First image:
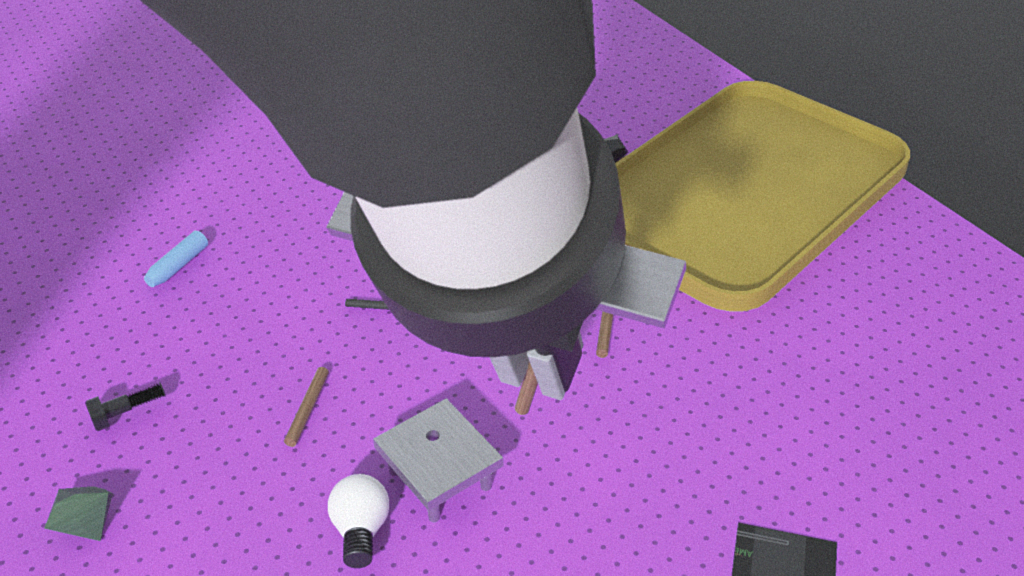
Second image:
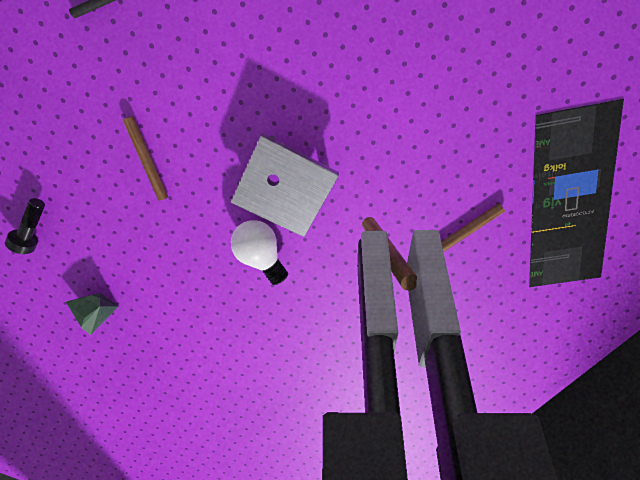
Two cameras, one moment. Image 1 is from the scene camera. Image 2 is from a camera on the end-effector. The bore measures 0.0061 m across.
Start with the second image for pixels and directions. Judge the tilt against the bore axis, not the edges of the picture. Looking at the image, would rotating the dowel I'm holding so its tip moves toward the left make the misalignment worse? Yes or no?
Yes
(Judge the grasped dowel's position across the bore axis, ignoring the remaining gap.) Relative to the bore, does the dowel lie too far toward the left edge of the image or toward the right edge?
It lies too far toward the right edge.
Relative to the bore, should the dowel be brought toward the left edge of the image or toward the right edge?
It should be brought toward the left edge.
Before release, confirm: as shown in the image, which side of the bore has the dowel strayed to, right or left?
Right
